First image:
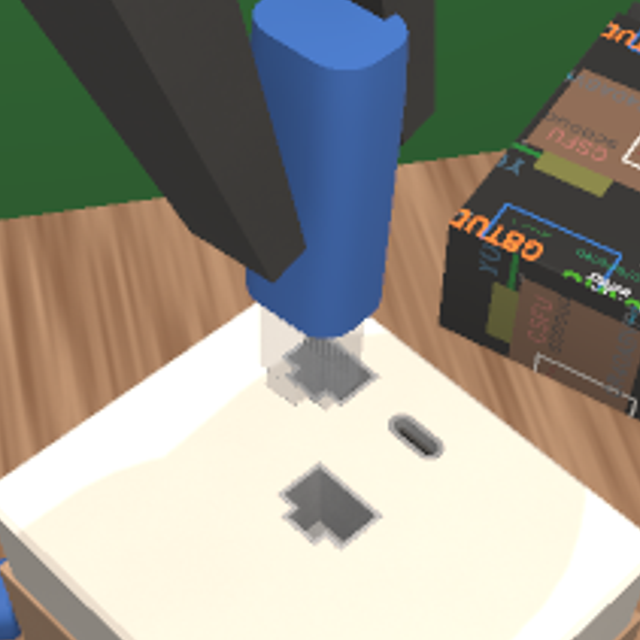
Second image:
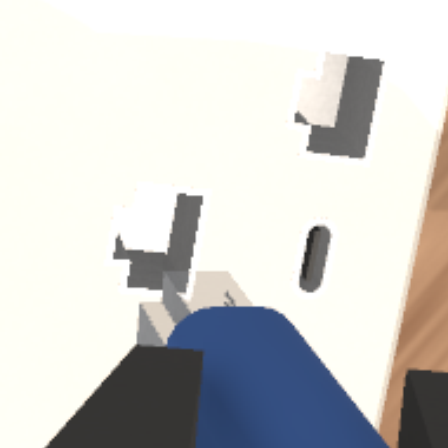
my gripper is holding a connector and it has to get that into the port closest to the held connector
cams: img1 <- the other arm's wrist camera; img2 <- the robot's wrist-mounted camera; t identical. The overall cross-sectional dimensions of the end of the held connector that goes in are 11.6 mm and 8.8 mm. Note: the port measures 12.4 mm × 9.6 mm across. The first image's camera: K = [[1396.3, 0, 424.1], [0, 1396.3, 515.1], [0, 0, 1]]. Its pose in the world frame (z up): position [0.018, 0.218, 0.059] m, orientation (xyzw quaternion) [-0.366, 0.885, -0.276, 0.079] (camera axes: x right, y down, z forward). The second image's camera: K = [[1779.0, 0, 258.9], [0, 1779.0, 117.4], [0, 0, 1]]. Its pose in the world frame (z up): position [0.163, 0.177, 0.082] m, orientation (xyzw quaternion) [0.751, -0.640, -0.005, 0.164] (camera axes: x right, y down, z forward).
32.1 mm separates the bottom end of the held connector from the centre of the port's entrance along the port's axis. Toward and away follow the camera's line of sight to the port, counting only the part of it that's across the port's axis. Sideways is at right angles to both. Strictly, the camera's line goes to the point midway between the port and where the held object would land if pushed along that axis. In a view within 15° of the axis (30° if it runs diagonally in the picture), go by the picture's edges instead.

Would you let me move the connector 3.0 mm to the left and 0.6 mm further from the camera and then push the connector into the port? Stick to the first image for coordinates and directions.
No. That move goes the wrong way. Swing the connector's back end 3° to the left and 3° nearer to the camera, pivoting on its tip. Twist it 5° clockwise, as seen from its back end. Move the connector 3.0 mm to the right and 0.6 mm further from the camera. Then guide it straight in.
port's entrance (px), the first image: (329, 505)
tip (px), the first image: (308, 374)
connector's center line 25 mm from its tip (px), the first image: (317, 231)
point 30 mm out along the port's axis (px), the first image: (331, 381)
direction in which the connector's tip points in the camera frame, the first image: [-0.11, 0.59, 0.80]
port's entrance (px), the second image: (164, 241)
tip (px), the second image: (190, 323)
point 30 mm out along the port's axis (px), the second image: (208, 333)
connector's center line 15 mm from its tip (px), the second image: (227, 382)
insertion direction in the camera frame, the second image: [-0.20, -0.25, 0.95]
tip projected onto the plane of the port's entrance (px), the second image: (145, 225)
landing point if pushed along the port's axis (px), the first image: (309, 508)
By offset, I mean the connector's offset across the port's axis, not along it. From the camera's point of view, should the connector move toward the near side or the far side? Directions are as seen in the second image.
Toward the far side.
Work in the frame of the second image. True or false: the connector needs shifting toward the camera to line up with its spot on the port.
False
